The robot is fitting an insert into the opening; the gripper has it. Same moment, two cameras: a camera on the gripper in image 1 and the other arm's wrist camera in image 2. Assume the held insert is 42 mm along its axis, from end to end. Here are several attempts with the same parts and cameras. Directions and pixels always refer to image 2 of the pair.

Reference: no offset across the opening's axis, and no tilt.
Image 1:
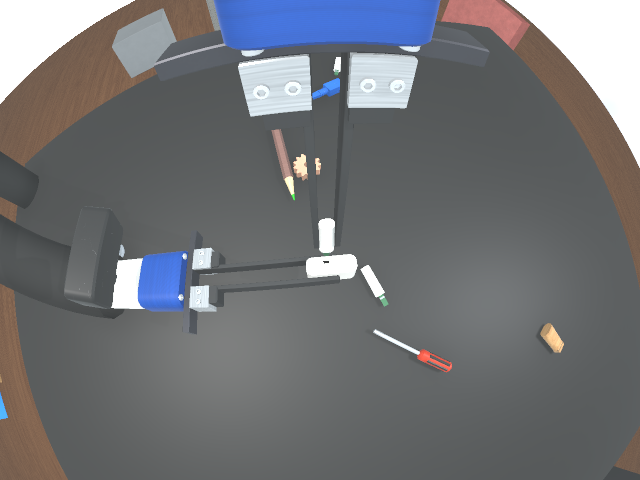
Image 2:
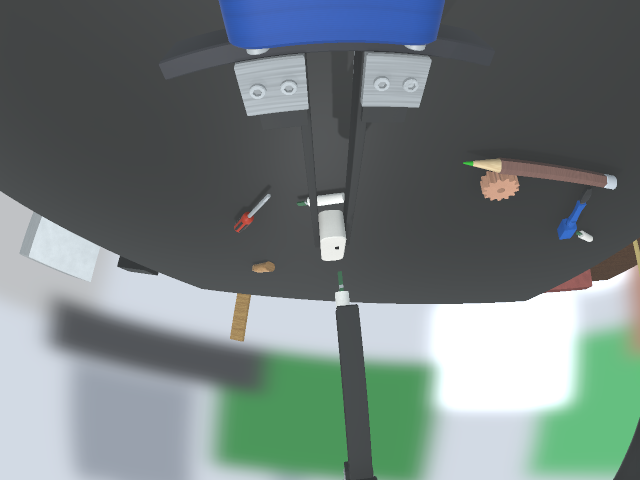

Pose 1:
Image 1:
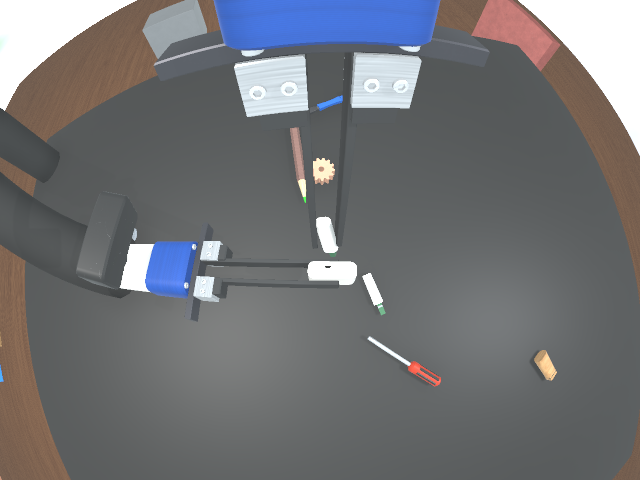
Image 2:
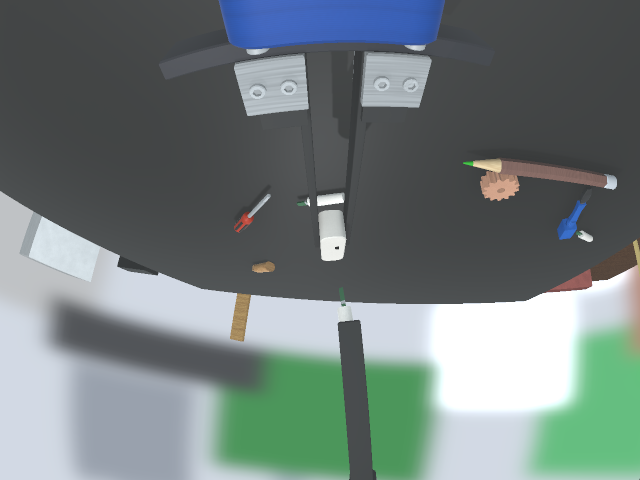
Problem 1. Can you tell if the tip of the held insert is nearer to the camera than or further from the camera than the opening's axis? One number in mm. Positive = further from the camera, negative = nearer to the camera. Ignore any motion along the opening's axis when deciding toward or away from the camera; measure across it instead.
3.2
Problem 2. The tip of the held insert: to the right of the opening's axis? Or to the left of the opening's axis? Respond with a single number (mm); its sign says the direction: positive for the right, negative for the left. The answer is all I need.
-0.2
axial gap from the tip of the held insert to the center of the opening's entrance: 22.6 mm
